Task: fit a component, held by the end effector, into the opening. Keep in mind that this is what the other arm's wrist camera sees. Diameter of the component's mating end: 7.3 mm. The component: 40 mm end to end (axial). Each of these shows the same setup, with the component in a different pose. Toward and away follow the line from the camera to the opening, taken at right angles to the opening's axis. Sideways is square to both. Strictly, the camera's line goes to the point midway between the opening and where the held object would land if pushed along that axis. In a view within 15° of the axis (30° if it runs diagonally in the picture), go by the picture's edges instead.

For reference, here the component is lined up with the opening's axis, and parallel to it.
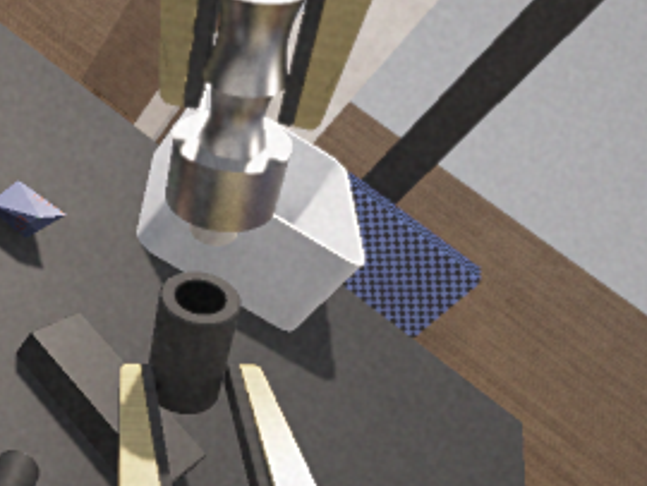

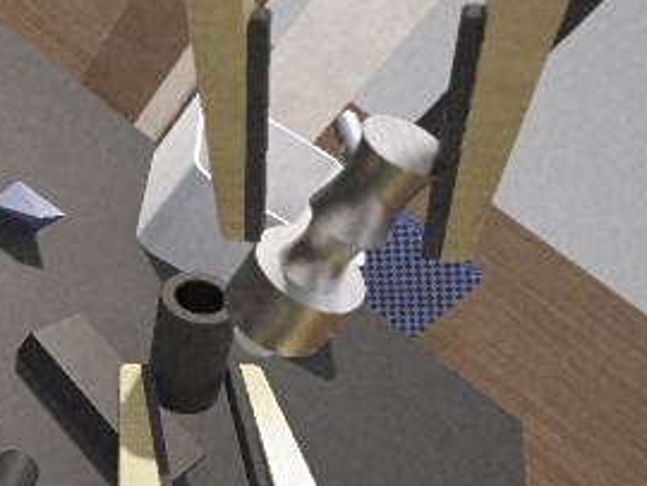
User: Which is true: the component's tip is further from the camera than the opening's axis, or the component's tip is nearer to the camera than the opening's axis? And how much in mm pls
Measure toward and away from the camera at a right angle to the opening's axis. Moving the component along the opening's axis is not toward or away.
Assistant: 8 mm nearer
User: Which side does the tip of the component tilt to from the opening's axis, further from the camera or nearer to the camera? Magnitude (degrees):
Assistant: 0°
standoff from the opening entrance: 1 mm

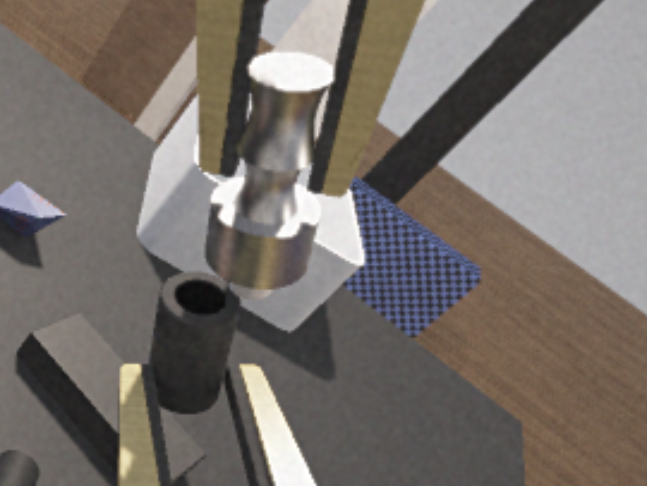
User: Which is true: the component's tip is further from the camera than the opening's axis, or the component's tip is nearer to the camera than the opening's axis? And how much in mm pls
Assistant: 5 mm further
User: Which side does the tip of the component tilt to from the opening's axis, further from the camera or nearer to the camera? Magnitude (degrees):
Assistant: 0°
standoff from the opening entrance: 0 mm

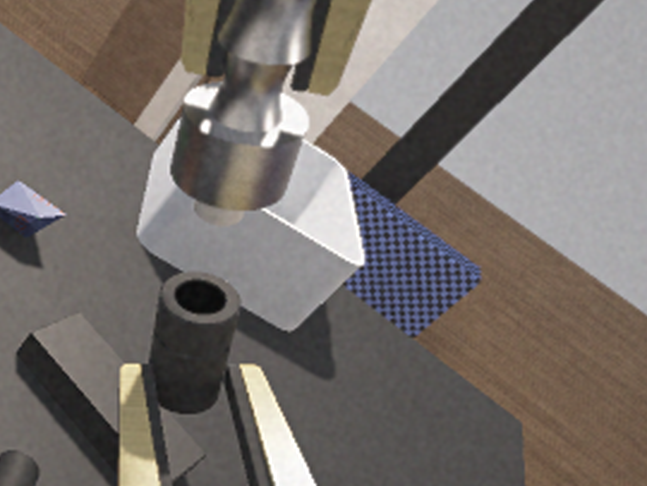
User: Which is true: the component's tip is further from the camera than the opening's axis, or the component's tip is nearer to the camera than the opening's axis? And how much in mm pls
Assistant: 4 mm nearer
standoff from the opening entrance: 21 mm

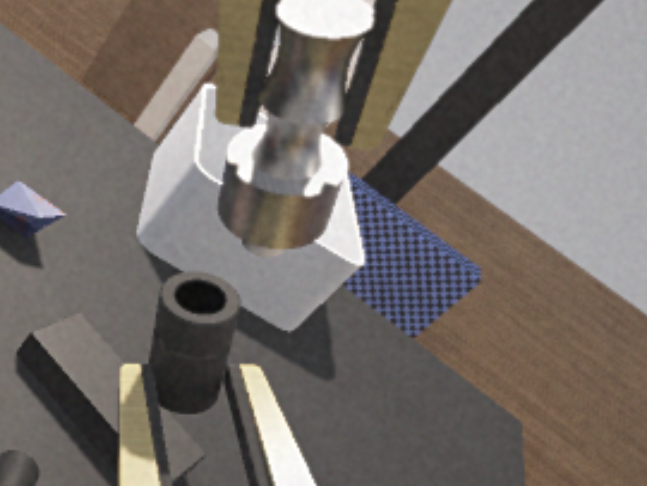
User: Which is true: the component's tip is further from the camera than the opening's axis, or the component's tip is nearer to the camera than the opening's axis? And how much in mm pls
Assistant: 3 mm further
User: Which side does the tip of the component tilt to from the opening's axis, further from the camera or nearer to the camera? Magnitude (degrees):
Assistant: 5° further
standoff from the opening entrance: 12 mm
